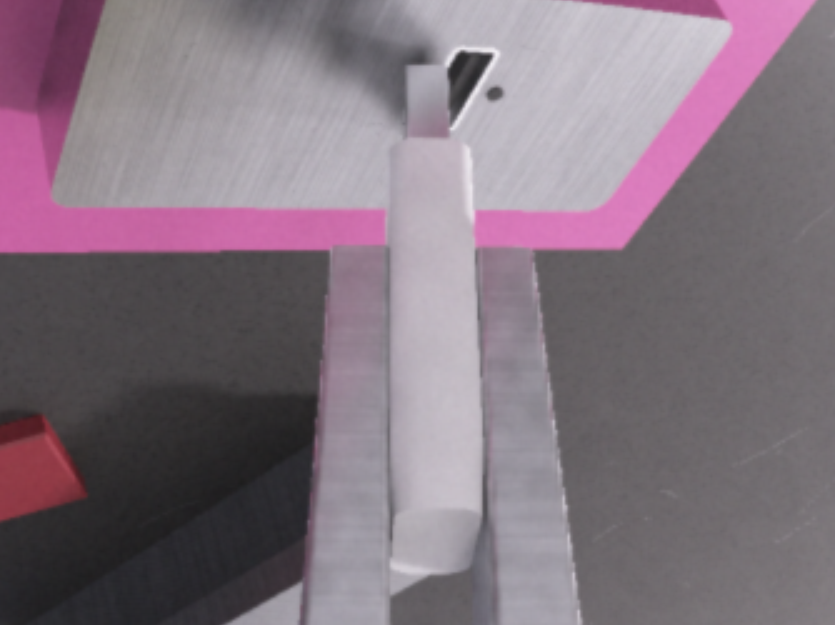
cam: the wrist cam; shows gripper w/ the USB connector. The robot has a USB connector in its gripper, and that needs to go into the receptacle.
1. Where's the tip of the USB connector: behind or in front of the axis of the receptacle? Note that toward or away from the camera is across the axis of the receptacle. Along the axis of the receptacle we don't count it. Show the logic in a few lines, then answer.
Tip at [424, 99], receptacle at [454, 90]
Gap along the axis ≈ 0.8 mm
Pushed straight in, it lands at [421, 93]
Its miss has a component of 9.2 px toward the viewer
Scale that way ≈ 5.55 px/mm
Offset = 9.2 / 5.55 = 1.7 mm
Answer: In front
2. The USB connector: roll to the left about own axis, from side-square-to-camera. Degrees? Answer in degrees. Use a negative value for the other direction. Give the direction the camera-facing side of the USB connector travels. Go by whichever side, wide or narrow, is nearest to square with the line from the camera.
-4
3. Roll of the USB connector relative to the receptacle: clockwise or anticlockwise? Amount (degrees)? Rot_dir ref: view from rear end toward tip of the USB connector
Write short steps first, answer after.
Across its tip, its midline runs from [403, 98] to [444, 99]
Matched to the receptacle, that would run from [405, 94] to [442, 104]
So it's rolled about 21° anticlockwise
Answer: 21° anticlockwise
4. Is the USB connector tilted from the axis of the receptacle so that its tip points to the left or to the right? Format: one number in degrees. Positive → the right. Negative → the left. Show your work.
Tip at [424, 99]
50 mm back along its center line: [433, 529]
If it were straight, that would be at [586, 504]
The difference has a component of 149.7 px to the left
At about 11.0 px/mm, that's 149.7 / 11.0 = 13.6 mm
Its rear end leans asin(13.6 / 50) = 16° that way, so its tip points to the right
Answer: 16
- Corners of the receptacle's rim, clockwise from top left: [457, 49], [496, 52], [451, 128], [414, 126]
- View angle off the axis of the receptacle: 52°
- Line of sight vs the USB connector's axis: 50°
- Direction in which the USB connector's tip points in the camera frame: [-0.01, -0.85, 0.53]
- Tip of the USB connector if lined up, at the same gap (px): [456, 95]
